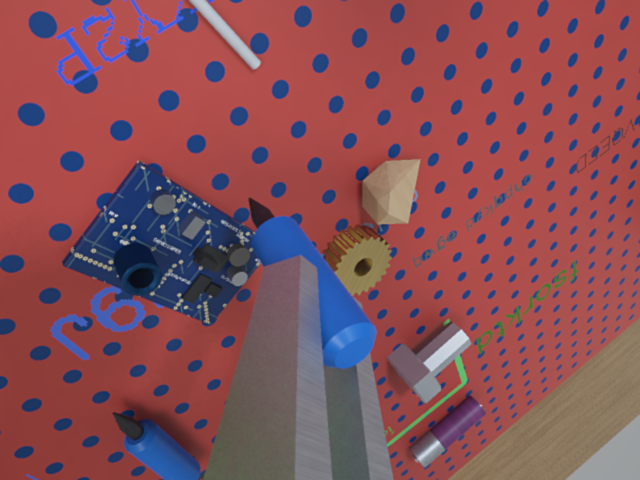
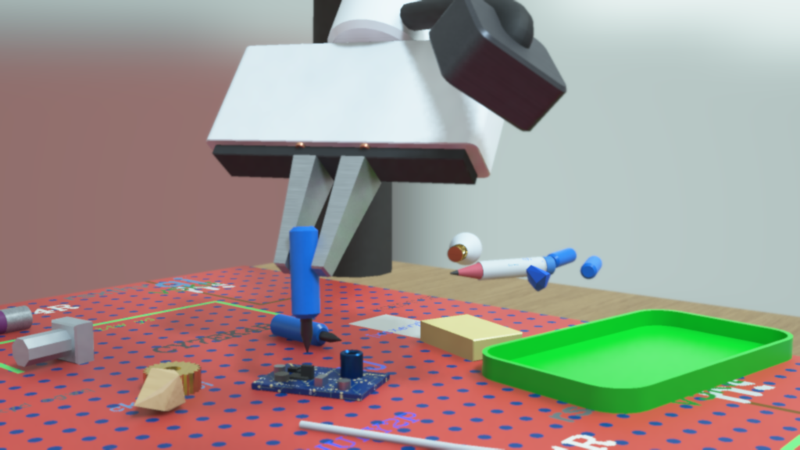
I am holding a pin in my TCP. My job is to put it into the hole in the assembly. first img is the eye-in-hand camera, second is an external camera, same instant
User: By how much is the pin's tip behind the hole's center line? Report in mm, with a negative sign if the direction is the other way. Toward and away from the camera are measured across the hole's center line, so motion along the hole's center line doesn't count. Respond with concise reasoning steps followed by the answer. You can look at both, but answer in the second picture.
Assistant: The second picture: tip at [307, 352], hole at [351, 352]
The first picture: tip at [249, 198], hole at [142, 280]
Let g be the gap along the axis, d the offset away from the second picture's camera, and s the offset to the right in the second picture
s ≈ -20.3 mm
In the second picture it looks 0.1 mm out along the axis: 0.97 g + 0.25 d + 0.01 s = 0.1
In the first picture it looks -9.0 mm out along the axis: 0.59 g + 0.7 d - 0.4 s = -9.0
Solving: g = 8.5 mm, d = -31.6 mm
=> -31.6

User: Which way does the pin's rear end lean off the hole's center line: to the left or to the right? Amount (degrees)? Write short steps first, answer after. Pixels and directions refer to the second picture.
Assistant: Tip at [307, 352]
50 mm back along its center line: [303, 239]
If it were straight, that would be at [305, 240]
The difference has a component of 2.4 px to the left
At about 2.28 px/mm, that's 2.4 / 2.28 = 1.1 mm
Its rear end leans asin(1.1 / 50) = 1° that way, so its tip points to the right
=> Left, 1°

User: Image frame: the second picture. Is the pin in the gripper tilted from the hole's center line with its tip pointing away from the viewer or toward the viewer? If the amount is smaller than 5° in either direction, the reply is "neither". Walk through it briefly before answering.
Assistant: If it were straight, the pin would be seen about 75° from end-on
It's seen about 83° from end-on
Its rear end leans 83 - 75 = 8° away from the viewer, so its tip points toward the viewer
=> Toward
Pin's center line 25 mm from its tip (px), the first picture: [288, 256]
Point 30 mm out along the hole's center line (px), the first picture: [172, 348]
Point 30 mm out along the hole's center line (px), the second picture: [350, 290]
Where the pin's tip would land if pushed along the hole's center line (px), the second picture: [307, 371]
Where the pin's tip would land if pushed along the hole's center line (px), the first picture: [237, 185]
